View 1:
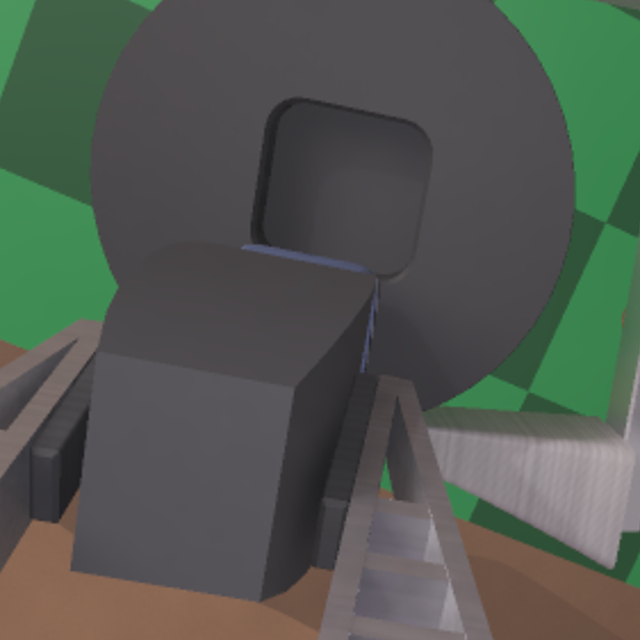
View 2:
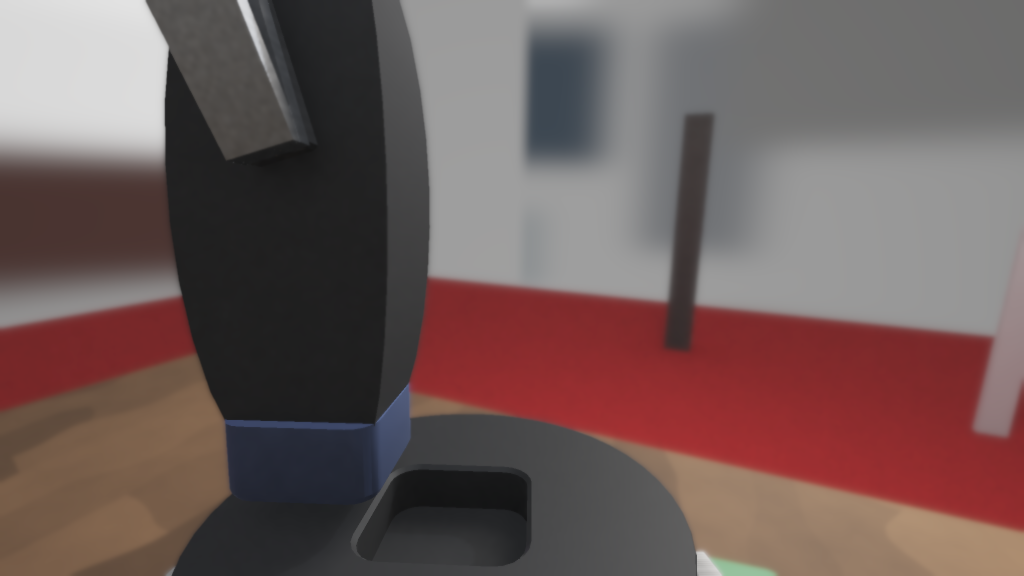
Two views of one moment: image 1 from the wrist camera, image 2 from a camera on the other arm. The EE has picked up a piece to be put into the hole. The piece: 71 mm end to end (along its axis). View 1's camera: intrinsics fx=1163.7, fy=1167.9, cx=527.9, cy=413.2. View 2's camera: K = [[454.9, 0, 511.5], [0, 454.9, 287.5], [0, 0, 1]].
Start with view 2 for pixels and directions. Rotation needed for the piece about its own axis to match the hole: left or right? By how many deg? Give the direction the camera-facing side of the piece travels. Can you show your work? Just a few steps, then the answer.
Across its tip, its midline runs from (267, 462) to (394, 467)
Matched to the hole, that would run from (267, 462) to (394, 467)
So it's rolled about 0°
So: 0 deg

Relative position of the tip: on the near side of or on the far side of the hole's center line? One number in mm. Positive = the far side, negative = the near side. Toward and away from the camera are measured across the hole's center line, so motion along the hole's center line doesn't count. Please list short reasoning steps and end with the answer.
Tip at (330, 464), hole at (451, 506)
Gap along the axis ≈ 4.3 mm
Pushed straight in, it lands at (331, 491)
Its miss has a component of 31.3 px to the far side
Scale that way ≈ 3.82 px/mm
Offset = 31.3 / 3.82 = 8.2 mm
So: 8.2

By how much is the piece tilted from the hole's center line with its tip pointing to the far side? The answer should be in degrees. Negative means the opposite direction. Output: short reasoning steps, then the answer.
Tip at (330, 464)
50 mm back along its center line: (316, 118)
If it were straight, that would be at (316, 118)
The difference has a component of 0.0 px to the far side
At about 2.03 px/mm, that's 0.0 / 2.03 = 0.0 mm
Its back end leans asin(0.0 / 50) = 0° that way
So: 0
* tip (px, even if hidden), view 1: (298, 326)
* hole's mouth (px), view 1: (341, 193)
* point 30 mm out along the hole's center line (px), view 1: (315, 210)
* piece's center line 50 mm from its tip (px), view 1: (229, 416)
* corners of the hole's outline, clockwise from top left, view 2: (398, 465), (527, 469), (525, 564), (345, 556)
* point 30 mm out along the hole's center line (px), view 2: (449, 299)
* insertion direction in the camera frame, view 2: [-0.01, 0.99, 0.12]
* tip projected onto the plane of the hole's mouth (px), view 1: (302, 321)
